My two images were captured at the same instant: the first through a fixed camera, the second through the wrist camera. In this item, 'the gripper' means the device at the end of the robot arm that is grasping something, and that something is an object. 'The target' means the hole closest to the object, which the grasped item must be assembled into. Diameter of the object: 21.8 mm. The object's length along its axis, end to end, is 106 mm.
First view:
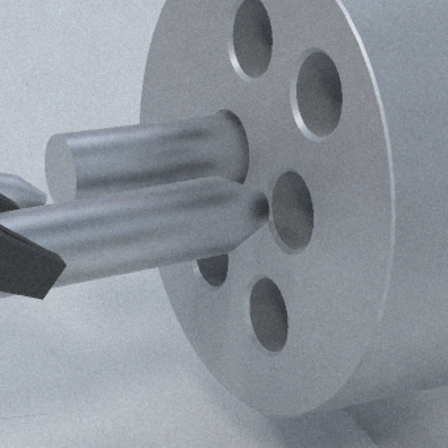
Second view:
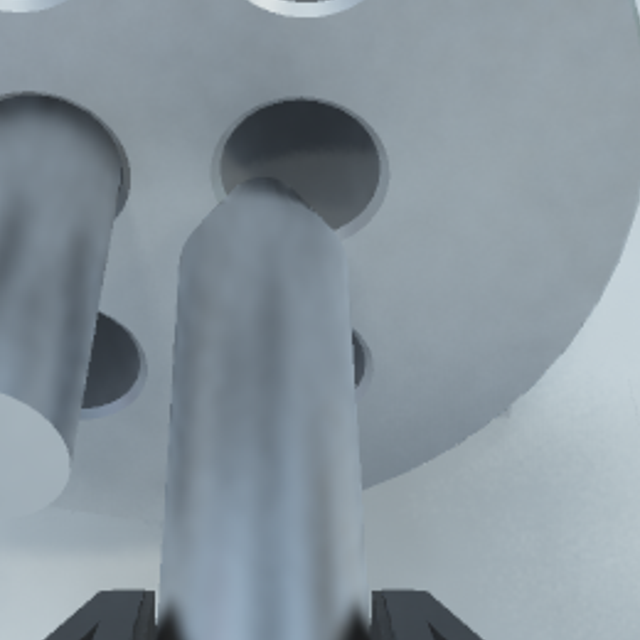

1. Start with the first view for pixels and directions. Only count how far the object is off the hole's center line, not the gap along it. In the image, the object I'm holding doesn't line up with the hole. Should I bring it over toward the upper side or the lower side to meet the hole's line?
lower
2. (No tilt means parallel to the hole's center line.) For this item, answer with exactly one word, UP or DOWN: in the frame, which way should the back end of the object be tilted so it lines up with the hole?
UP
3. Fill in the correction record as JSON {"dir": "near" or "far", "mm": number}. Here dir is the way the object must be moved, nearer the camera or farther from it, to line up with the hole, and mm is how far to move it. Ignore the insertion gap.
{"dir": "near", "mm": 4}
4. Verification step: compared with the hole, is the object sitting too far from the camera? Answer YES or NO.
YES
